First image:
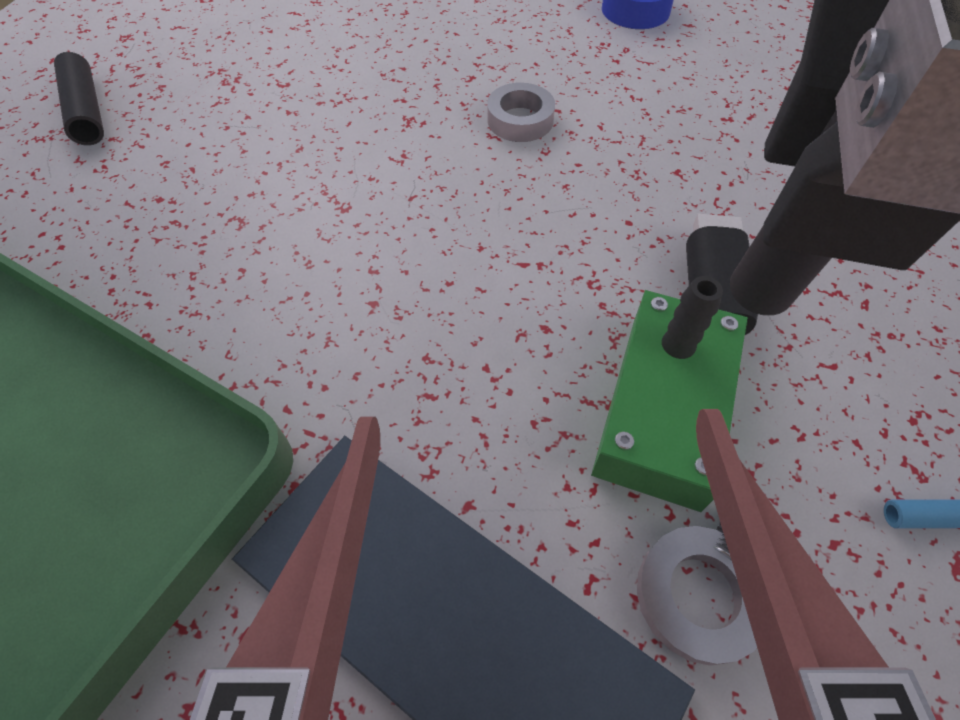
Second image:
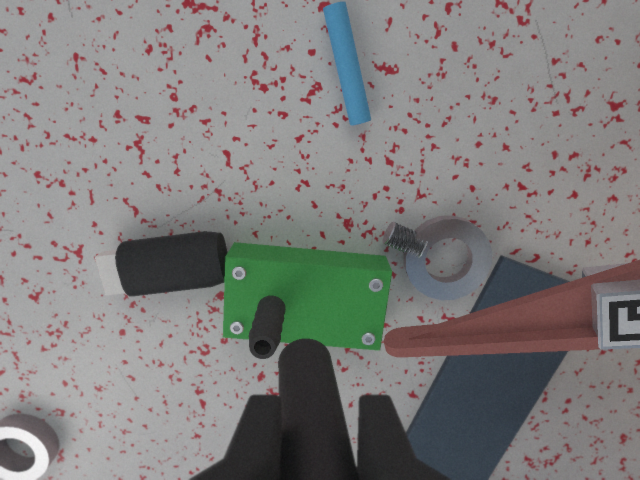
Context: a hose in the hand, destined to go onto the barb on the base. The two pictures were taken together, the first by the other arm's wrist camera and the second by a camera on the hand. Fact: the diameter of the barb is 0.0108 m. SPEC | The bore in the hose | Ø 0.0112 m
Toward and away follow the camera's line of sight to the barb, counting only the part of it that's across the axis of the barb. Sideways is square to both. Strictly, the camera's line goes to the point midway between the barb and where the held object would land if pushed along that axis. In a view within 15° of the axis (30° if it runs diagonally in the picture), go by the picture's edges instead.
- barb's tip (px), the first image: [707, 288]
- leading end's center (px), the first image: [761, 288]
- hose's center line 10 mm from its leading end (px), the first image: [780, 263]
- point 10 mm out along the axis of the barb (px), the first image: [719, 263]
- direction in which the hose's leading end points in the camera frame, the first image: [0.01, 0.45, 0.89]
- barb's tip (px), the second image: [262, 347]
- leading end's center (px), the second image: [304, 361]
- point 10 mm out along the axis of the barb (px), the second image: [258, 365]
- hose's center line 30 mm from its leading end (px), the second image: [314, 439]
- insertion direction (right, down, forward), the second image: [0.00, -0.30, 0.96]
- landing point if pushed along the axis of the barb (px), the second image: [306, 327]
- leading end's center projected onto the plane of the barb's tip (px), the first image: [732, 335]
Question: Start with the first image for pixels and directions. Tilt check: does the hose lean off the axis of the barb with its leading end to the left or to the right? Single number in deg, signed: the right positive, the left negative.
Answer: -3
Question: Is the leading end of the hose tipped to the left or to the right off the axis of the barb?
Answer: left
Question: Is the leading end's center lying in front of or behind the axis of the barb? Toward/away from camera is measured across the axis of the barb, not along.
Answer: in front
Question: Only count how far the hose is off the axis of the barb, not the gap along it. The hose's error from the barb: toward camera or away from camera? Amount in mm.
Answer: Toward camera, 11.1 mm.
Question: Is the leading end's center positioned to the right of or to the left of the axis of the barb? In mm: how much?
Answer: right, 11.4 mm
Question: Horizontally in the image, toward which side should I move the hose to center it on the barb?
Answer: The left.
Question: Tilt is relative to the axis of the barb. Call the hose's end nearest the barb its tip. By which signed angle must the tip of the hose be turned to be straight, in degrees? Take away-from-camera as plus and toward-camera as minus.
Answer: -5°
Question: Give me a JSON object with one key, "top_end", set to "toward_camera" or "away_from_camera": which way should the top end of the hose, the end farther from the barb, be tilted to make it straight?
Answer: {"top_end": "away_from_camera"}
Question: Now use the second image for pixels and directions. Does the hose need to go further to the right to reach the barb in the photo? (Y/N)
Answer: N
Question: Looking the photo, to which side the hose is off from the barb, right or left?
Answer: Right
